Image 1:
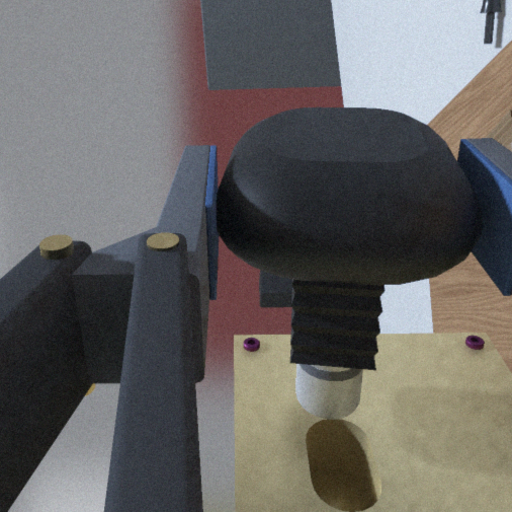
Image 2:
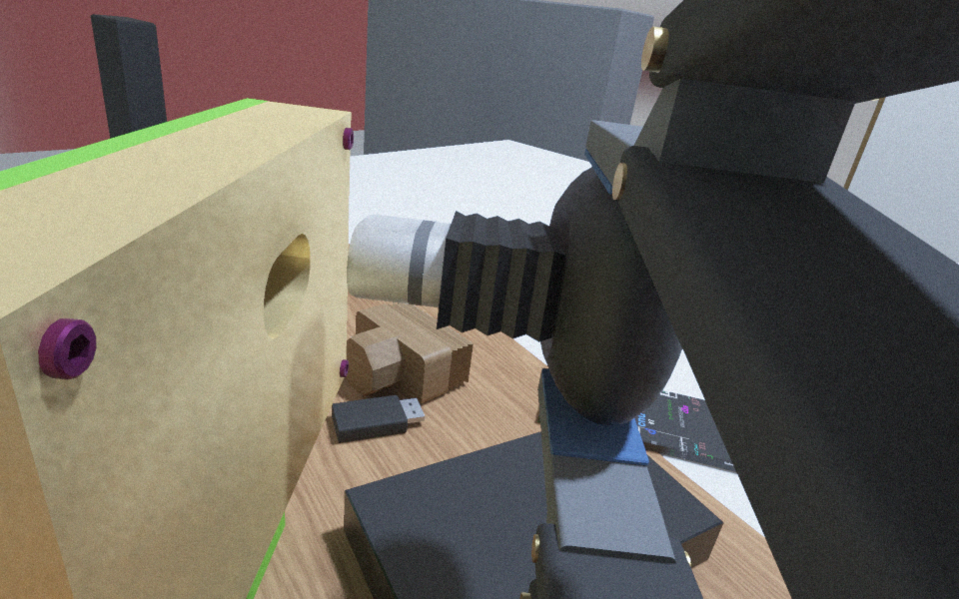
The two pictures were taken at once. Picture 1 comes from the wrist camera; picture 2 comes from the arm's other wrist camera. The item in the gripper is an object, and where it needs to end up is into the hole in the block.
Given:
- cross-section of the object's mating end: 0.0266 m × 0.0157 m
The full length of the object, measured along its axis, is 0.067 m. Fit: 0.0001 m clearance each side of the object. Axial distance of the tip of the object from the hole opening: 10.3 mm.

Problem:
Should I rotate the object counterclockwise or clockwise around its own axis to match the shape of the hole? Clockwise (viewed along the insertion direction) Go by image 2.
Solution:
counterclockwise
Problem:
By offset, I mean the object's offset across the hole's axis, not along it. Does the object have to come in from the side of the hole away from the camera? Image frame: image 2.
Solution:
Yes
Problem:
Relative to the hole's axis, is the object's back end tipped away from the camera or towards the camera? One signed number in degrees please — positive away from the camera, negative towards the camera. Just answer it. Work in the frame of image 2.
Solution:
0
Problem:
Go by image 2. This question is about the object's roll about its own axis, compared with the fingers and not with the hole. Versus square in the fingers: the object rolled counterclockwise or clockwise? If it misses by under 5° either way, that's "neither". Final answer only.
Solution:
clockwise
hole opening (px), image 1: (341, 461)
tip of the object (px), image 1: (327, 381)
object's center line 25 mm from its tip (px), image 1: (332, 300)
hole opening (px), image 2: (289, 283)
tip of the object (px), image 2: (360, 253)
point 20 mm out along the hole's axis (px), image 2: (392, 296)
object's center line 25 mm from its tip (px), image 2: (474, 267)
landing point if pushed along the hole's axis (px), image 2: (313, 247)
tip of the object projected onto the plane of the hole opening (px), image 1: (325, 411)
